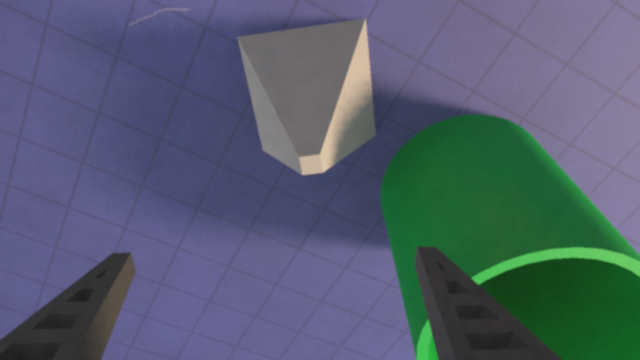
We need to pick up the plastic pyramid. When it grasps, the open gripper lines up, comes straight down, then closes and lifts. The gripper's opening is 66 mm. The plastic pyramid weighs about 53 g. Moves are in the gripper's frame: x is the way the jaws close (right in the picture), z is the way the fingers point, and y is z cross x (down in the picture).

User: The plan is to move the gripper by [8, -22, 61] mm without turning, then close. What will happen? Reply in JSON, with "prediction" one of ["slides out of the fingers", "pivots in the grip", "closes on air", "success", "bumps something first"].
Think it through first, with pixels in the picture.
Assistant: Open fingertips: [204, 80] and [411, 77]
Their height above the table: 40 mm
Way in: clear.
Between the pads: nothing. They close 4 mm to the side of it.
Answer: {"prediction": "closes on air"}

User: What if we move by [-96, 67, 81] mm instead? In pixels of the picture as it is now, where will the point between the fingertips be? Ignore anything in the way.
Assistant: [79, 261]

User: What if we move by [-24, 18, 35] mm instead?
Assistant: [207, 232]
